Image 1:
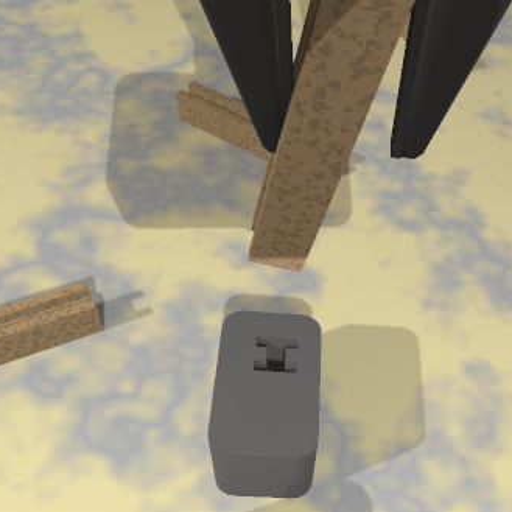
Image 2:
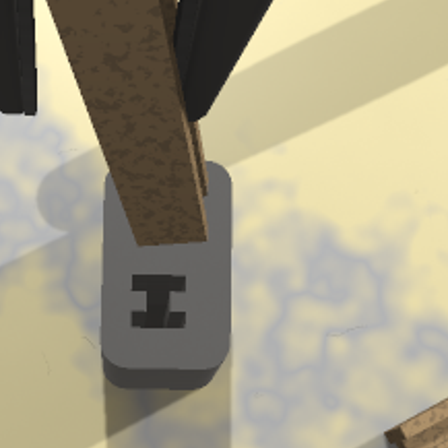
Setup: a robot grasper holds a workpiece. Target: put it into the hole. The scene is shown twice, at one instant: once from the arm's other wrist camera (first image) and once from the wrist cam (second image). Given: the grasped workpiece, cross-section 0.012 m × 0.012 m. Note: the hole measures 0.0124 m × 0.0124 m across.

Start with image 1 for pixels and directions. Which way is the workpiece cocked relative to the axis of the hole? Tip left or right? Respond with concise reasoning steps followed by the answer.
Tip at x=276, y=245
50 mm back along its center line: x=343, y=47
If it were straight, that would be at x=279, y=7
The difference has a component of 63.5 px right
At about 6.42 px/mm, that's 63.5 / 6.42 = 9.9 mm
Its upper end leans asin(9.9 / 50) = 11° that way, so its tip points left
Answer: left
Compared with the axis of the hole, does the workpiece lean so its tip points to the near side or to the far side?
far side
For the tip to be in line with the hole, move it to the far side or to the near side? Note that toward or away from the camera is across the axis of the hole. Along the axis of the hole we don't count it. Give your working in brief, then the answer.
Image 1: tip at x=276, y=245, hole at x=276, y=354
Image 2: tip at x=173, y=213, hole at x=158, y=301
Let g be the gap along the axis, d the offset away from image 1's camera, and s the offset to the right in image 1
s ≈ -0.3 mm
In image 1 it looks 24.4 mm out along the axis: 0.6 g + 0.8 d = 24.4
In image 2 it looks 15.2 mm out along the axis: 0.28 g - 0.94 d - 0.2 s = 15.2
Solving: g = 44.5 mm, d = -2.9 mm
Answer: far side
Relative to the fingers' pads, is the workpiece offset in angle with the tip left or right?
left
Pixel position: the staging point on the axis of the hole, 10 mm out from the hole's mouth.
x=276, y=332
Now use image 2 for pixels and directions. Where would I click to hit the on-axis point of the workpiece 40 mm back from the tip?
x=130, y=53
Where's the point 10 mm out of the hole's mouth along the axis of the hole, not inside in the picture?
x=160, y=288
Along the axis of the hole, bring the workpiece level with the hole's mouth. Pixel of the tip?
x=159, y=289
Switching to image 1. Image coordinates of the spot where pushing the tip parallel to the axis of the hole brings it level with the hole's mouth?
x=275, y=362
